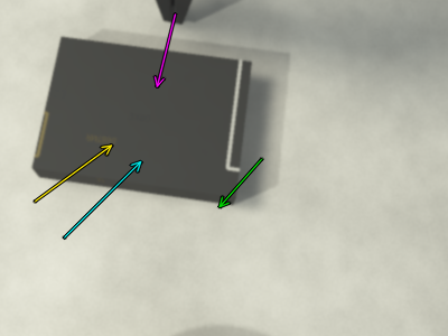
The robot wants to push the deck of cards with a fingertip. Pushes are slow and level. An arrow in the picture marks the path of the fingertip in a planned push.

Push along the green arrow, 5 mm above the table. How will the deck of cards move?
It slides, and turns clockwise by about 15° (seen from above).
